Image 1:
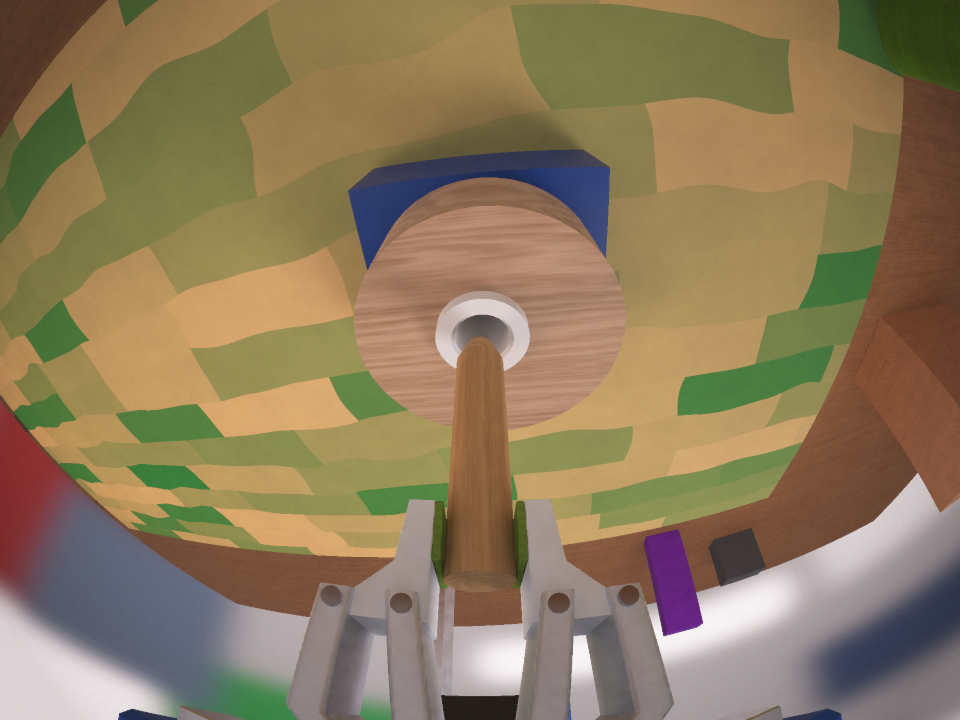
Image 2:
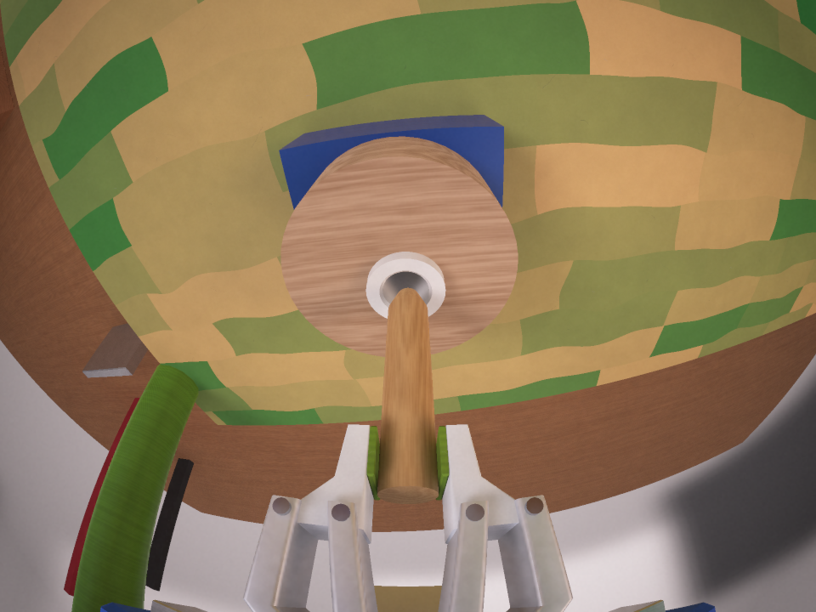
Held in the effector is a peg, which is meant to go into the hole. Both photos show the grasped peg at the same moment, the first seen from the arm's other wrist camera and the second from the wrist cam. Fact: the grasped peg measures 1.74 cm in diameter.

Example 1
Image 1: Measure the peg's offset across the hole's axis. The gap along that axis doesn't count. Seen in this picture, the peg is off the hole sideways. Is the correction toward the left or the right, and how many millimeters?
Toward the right, 1 mm
